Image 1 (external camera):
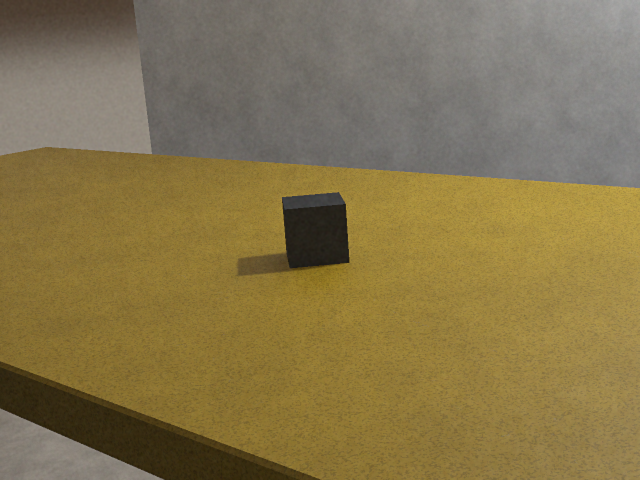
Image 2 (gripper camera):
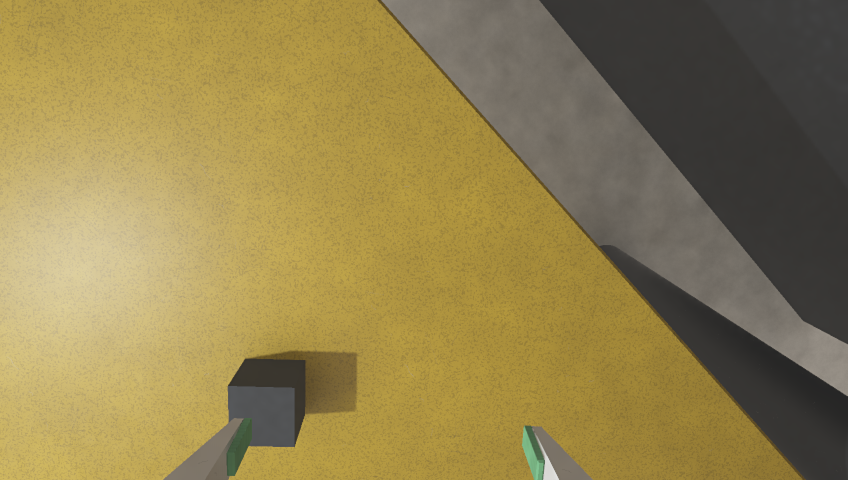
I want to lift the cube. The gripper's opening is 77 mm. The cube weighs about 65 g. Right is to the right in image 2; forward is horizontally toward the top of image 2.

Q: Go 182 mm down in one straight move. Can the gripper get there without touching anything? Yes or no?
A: Yes
